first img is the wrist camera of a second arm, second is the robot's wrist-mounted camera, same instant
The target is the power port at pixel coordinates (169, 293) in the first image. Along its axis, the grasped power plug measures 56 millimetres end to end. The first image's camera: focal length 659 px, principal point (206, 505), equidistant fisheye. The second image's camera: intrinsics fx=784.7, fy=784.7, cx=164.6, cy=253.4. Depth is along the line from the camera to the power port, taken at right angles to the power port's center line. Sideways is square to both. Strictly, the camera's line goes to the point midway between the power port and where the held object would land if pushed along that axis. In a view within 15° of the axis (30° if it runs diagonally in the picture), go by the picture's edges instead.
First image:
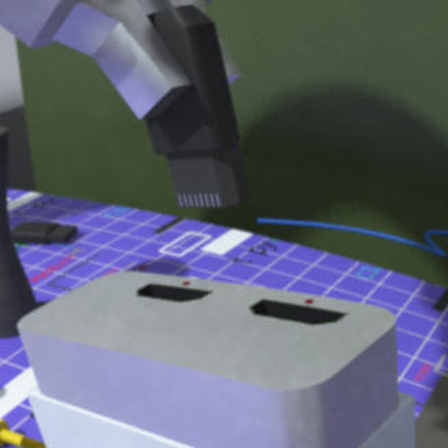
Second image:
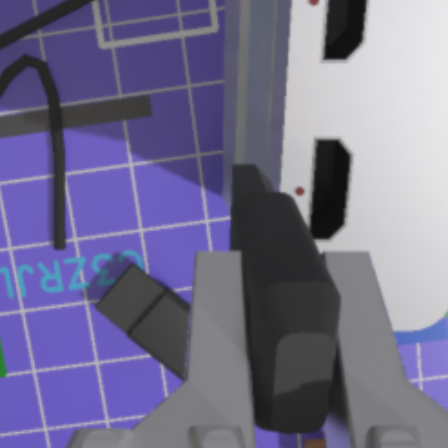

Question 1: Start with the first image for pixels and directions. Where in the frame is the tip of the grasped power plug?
(209, 203)
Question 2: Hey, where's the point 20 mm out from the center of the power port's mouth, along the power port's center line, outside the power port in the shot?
(154, 224)
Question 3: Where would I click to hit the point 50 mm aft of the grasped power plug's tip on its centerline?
(168, 31)
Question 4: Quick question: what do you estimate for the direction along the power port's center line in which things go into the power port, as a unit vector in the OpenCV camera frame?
[0.18, 0.76, 0.62]
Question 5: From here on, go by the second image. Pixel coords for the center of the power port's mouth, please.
(330, 191)
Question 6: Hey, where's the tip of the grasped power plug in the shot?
(248, 219)
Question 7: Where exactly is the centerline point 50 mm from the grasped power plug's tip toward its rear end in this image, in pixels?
(294, 360)
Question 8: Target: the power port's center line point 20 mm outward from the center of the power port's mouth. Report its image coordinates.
(349, 226)
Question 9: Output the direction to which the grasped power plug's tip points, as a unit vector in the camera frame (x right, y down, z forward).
[-0.03, -0.44, 0.90]
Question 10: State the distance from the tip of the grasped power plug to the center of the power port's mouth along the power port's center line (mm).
19.8 mm
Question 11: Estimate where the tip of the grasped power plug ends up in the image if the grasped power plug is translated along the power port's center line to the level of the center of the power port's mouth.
(240, 184)
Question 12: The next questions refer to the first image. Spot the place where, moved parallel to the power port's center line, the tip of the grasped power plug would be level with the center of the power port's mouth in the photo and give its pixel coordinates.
(221, 268)
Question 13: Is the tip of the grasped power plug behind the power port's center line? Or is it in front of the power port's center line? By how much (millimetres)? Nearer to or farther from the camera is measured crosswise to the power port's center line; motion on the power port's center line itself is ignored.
Behind, 12.8 mm
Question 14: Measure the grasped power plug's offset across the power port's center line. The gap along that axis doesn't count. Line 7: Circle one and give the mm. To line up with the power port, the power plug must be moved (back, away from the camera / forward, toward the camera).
Forward, toward the camera, 12.8 mm
